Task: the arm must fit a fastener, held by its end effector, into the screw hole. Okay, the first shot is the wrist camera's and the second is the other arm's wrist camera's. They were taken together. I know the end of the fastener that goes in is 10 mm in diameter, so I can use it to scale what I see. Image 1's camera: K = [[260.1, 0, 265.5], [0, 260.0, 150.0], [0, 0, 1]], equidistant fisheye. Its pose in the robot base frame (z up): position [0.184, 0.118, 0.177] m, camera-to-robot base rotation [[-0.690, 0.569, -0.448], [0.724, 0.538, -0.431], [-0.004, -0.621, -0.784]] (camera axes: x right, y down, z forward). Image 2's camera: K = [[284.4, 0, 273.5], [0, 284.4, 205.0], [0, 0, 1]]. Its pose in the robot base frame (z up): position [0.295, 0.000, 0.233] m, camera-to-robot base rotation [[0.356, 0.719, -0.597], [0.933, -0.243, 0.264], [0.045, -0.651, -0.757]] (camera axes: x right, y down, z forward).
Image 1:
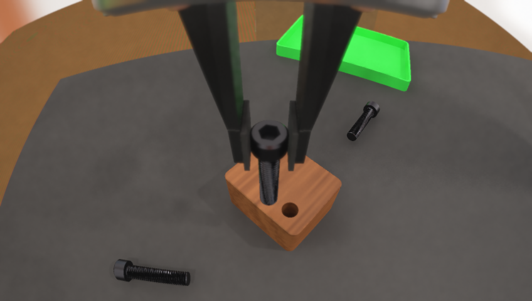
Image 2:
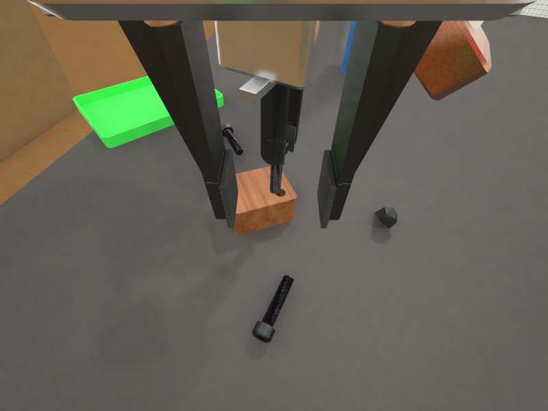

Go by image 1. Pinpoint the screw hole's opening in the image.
(290, 209)
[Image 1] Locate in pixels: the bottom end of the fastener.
(268, 198)
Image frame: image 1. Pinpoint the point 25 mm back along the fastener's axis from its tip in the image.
(269, 173)
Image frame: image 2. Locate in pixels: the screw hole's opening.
(280, 192)
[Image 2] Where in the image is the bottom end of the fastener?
(275, 190)
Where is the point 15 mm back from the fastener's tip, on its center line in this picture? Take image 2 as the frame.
(275, 178)
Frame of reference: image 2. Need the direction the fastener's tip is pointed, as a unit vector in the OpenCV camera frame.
[-0.04, 0.65, 0.76]
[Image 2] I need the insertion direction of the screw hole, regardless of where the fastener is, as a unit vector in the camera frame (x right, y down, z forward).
[-0.04, 0.65, 0.76]
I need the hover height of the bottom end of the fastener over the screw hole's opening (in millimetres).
14.8
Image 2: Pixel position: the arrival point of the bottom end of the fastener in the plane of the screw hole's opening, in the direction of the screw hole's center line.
(274, 201)
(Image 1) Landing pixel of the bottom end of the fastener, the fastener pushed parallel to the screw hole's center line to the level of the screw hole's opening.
(268, 209)
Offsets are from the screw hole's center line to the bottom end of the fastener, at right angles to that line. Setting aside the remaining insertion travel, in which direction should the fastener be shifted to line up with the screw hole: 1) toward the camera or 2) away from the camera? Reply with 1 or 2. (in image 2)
2
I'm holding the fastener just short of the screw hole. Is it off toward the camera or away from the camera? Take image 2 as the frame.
It's off toward the camera.
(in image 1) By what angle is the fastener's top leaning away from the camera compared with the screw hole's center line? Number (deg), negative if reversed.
0.0
